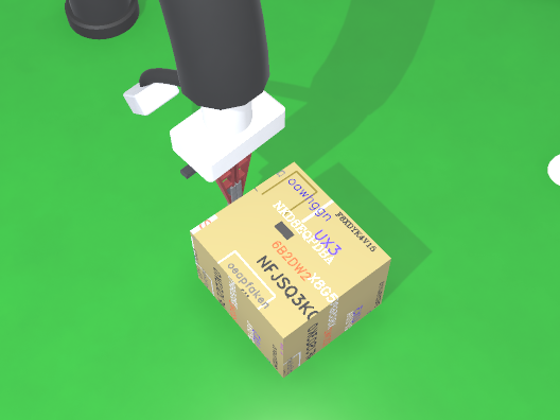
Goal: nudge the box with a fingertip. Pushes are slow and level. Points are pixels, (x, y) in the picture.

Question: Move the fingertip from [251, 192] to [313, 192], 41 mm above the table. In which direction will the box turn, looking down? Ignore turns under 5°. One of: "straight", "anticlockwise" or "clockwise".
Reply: clockwise
